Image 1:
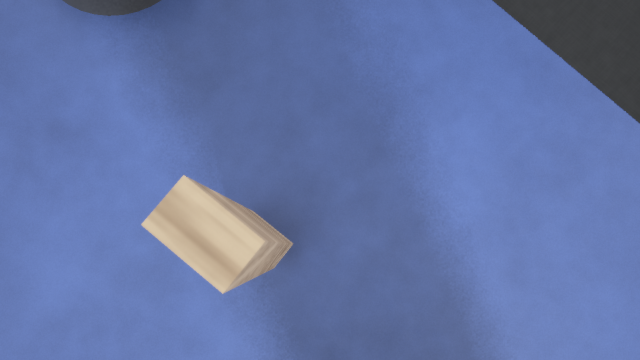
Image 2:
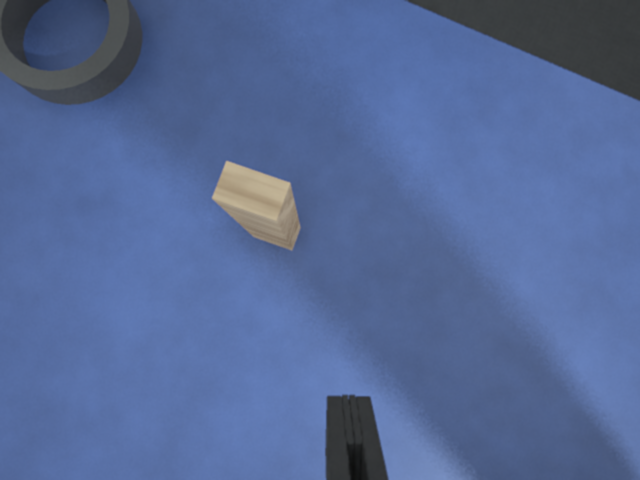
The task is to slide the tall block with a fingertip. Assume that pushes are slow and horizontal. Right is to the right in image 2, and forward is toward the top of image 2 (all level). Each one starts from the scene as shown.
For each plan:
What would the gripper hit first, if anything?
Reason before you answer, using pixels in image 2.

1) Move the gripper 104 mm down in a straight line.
Path of the gripper's tip: (347, 422) to (333, 364)
Height above the table: 179 mm to 74 mm
Nothing is in the way.
Answer: Nothing

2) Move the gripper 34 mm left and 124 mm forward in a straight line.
Path of the gripper's tip: (347, 422) to (239, 25)
Height above the table: 179 mm to 179 mm
Nothing is in the way.
Answer: Nothing

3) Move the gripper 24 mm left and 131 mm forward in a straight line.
Path of the gripper's tip: (347, 422) to (272, 6)
Height above the table: 179 mm to 179 mm
Nothing is in the way.
Answer: Nothing
